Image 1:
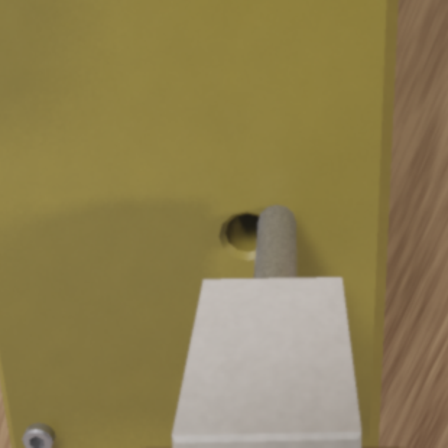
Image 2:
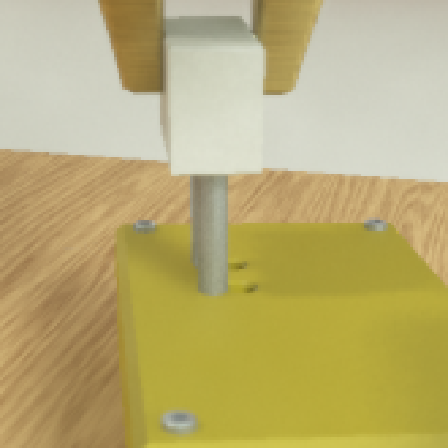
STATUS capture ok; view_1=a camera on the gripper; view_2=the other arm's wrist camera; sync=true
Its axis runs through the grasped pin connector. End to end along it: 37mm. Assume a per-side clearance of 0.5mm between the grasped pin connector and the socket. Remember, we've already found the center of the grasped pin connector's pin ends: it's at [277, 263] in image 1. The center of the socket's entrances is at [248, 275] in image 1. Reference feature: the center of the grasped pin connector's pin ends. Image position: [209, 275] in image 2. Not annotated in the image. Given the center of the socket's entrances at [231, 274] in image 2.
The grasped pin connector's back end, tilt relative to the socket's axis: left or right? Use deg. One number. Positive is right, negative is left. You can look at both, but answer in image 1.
1
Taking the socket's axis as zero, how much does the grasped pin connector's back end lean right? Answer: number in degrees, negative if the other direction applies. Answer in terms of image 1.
1
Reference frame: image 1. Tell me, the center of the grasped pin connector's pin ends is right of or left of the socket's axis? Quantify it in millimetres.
3.6 mm right
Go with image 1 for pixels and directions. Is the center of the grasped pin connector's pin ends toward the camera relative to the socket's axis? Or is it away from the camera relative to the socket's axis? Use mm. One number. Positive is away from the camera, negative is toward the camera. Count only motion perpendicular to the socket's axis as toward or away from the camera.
-2.7
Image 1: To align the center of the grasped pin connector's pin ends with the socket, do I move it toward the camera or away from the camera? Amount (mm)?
2.7 mm away
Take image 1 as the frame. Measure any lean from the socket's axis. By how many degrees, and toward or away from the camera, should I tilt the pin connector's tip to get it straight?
3 degrees, toward the camera.
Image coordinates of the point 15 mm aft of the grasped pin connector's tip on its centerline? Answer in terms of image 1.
[275, 349]
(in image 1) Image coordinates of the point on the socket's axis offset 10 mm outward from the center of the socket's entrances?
[241, 334]
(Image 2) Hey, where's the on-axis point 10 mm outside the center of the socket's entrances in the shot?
[232, 214]
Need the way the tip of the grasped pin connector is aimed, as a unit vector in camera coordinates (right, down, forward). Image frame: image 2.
[-0.01, 0.85, 0.53]
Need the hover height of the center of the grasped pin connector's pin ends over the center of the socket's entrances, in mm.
0.6
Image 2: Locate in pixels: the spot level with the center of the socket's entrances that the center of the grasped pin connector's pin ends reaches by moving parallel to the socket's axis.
[209, 279]
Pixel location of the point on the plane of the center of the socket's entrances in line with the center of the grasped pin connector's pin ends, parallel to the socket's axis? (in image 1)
[277, 260]
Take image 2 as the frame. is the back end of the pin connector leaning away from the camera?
no
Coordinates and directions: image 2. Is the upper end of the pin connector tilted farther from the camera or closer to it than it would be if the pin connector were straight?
closer
